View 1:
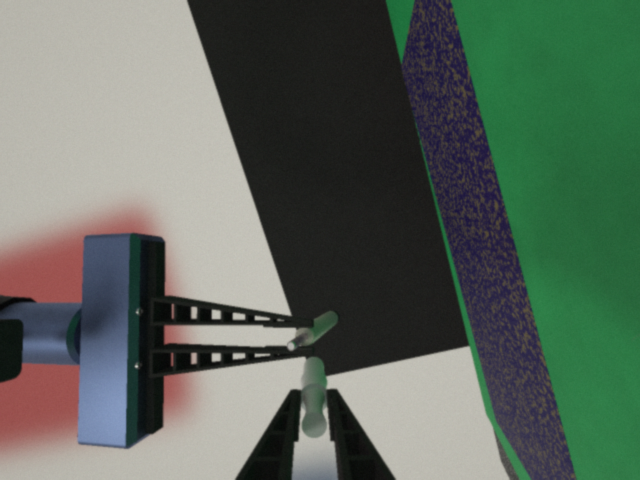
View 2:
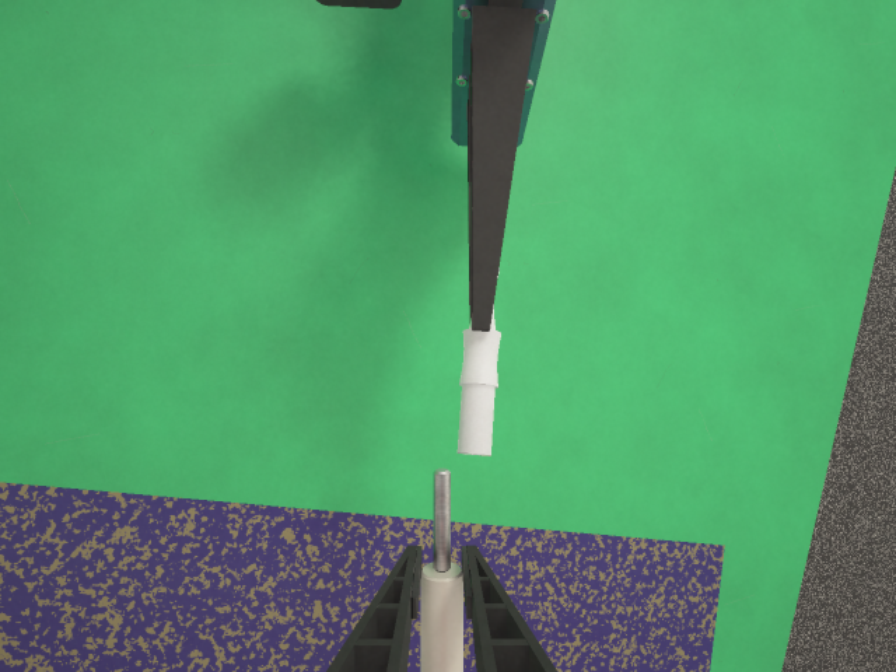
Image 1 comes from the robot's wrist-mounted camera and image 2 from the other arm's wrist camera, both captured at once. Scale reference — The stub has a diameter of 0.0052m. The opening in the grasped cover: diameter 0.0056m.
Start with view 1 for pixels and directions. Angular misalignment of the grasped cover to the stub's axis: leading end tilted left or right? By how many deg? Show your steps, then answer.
Leading end at (313, 366)
50 mm back along its center line: (314, 409)
If it were straight, that would be at (285, 398)
The difference has a component of 28.0 px right
At about 2.42 px/mm, that's 28.0 / 2.42 = 11.6 mm
Its tail end leans asin(11.6 / 50) = 13° that way, so its leading end points left
Final answer: 13° left

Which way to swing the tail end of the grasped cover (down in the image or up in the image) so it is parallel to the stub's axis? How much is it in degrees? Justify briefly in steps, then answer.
Leading end at (313, 366)
50 mm back along its center line: (314, 409)
If it were straight, that would be at (285, 398)
The difference has a component of 9.8 px down in the image
At about 2.57 px/mm, that's 9.8 / 2.57 = 3.8 mm
Its tail end leans asin(3.8 / 50) = 4° that way, so its leading end points up in the image
Final answer: 4° up

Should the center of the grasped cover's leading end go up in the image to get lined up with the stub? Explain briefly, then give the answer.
Leading end at (313, 366), stub at (290, 346)
Gap along the axis ≈ 1.4 mm
Pushed straight on, it lands at (314, 366)
Its miss has a component of 18.8 px down in the image
Scale that way ≈ 1.88 px/mm
Offset = 18.8 / 1.88 = 10.0 mm
Final answer: Yes
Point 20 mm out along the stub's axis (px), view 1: (279, 354)
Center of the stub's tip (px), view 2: (441, 469)
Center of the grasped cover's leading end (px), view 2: (474, 454)
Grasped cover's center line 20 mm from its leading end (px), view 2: (478, 392)
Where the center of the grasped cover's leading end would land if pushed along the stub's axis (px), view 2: (474, 459)

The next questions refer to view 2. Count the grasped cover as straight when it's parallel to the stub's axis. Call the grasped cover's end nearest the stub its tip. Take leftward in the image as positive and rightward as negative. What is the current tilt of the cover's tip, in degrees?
4°

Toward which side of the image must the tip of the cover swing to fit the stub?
Right
